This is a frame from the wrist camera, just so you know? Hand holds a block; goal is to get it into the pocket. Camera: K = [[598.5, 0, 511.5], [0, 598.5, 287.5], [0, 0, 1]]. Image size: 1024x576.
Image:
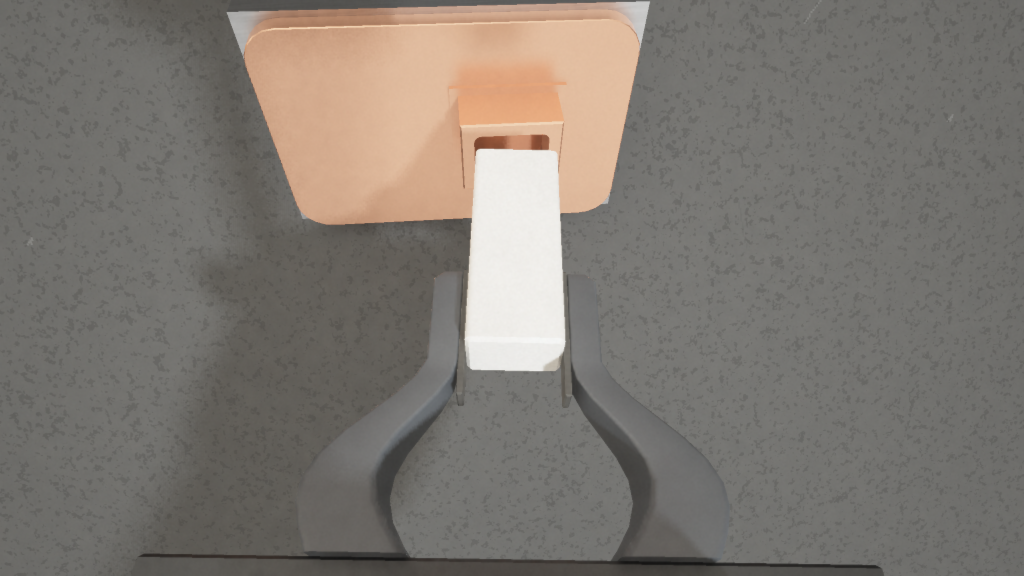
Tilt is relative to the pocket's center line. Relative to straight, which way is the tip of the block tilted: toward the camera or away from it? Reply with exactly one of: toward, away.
toward
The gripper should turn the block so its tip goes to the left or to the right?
So the tip goes to the left.
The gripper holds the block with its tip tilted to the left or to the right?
The tip is tilted to the right.
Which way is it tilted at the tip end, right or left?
right
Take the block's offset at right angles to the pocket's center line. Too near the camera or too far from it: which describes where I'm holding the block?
Too near the camera.
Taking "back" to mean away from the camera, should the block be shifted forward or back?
back
